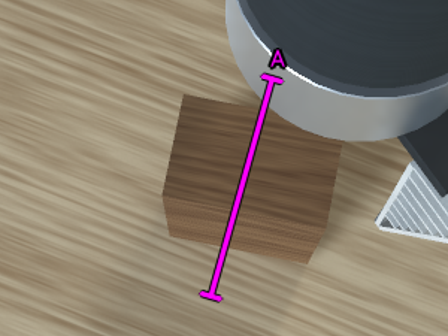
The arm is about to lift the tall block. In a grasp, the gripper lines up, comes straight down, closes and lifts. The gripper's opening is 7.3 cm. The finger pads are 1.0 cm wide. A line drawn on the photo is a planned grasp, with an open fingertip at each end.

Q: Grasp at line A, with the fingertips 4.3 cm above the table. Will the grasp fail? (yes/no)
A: no
